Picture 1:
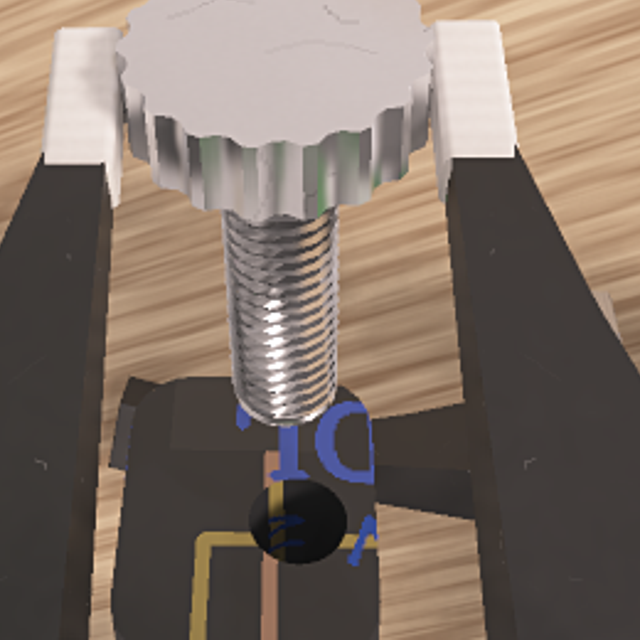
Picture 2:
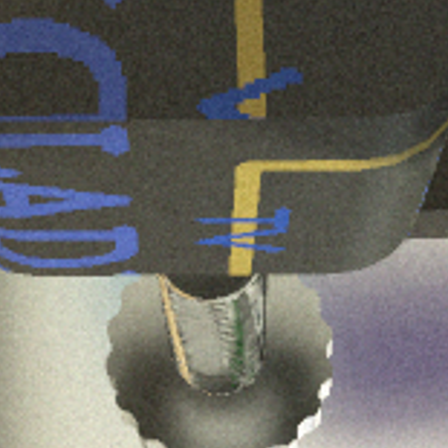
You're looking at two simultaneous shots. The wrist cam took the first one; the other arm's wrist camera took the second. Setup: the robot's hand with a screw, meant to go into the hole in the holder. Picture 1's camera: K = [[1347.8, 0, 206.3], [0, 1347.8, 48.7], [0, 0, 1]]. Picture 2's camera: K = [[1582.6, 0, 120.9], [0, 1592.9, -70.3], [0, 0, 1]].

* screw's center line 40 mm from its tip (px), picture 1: (276, 120)
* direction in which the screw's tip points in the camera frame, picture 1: [0.06, 0.78, 0.62]
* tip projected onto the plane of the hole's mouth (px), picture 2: (212, 152)

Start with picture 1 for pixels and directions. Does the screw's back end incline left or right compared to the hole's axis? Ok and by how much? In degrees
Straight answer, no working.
left, 1°
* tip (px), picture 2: (209, 247)
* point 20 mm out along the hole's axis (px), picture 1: (297, 416)
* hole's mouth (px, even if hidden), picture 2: (204, 166)
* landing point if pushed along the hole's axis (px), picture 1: (287, 524)
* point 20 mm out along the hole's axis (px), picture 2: (203, 239)
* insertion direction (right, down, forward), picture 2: [-0.04, -0.49, -0.87]
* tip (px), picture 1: (285, 385)
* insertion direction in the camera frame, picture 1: [0.04, 0.81, 0.59]
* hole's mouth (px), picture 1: (297, 520)
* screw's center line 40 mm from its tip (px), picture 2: (218, 346)

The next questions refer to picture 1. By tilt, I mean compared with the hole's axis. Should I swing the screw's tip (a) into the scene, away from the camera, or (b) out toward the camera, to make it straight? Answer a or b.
b

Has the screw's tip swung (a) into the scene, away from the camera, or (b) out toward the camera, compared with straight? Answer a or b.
a

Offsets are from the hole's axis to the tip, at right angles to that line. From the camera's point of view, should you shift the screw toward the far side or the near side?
The far side

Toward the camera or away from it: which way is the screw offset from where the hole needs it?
Toward

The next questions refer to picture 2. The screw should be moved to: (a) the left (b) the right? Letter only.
a

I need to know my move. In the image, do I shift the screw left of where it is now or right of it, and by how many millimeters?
Left of it, 1 mm

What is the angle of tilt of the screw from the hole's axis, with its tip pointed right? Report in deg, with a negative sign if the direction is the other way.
-2

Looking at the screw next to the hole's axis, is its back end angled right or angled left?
right
